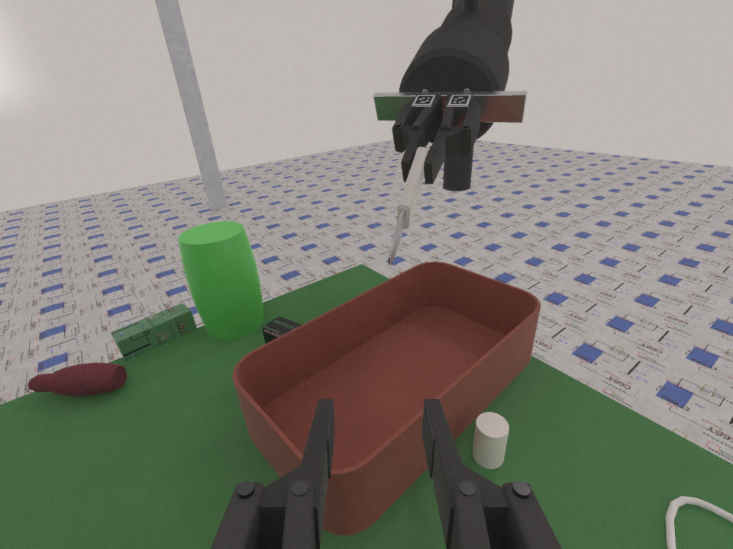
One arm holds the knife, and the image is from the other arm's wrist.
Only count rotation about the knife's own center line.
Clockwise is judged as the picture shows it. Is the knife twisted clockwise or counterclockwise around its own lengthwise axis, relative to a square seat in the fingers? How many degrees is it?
clockwise, 9 degrees
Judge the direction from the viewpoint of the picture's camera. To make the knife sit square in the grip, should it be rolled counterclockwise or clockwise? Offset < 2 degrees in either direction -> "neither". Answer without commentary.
counterclockwise
